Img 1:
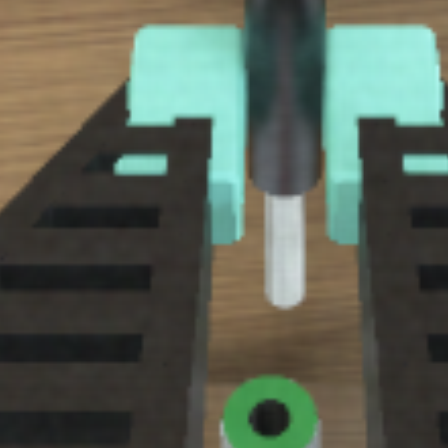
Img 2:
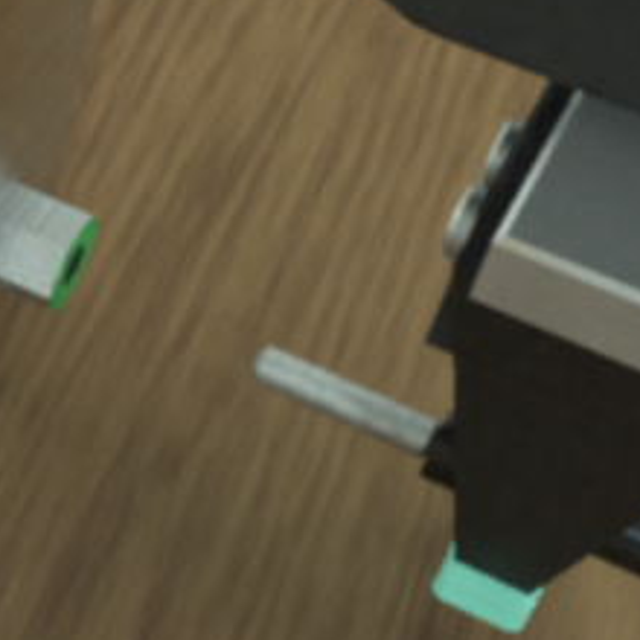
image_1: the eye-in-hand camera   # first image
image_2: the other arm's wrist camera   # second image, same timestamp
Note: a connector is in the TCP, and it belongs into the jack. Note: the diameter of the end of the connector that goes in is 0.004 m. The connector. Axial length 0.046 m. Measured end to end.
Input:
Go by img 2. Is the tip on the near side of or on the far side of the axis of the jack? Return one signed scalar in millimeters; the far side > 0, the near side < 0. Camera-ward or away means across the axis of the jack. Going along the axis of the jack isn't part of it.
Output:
-1
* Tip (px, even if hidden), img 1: [285, 294]
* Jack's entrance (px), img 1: [269, 418]
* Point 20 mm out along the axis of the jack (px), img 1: [268, 299]
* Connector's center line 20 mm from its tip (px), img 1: [285, 153]
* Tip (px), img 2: [257, 361]
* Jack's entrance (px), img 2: [73, 265]
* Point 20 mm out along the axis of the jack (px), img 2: [257, 348]
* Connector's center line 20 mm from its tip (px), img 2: [455, 451]
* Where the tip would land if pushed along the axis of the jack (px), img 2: [66, 275]
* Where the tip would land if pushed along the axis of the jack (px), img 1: [285, 418]

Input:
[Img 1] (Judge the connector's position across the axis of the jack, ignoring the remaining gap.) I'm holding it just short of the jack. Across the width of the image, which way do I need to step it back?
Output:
To the left.

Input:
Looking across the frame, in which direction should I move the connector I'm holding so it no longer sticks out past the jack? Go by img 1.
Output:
To the left.
